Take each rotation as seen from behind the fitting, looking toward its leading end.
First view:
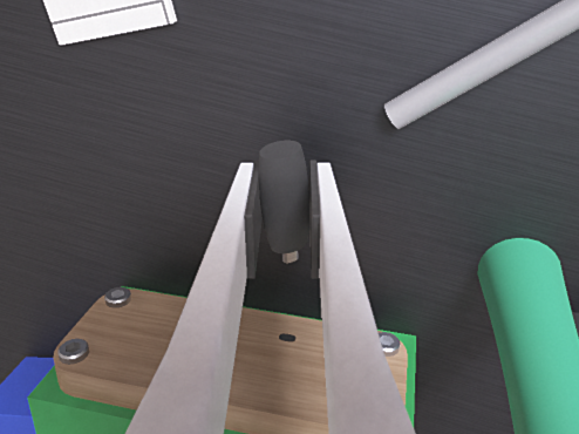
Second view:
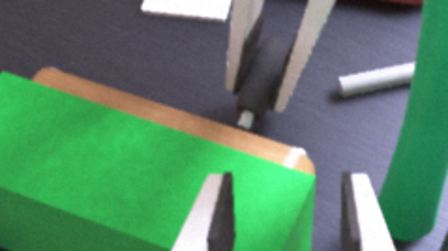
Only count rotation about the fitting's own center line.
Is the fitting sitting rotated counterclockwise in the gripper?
Yes
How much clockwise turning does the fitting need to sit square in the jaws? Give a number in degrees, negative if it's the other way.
23
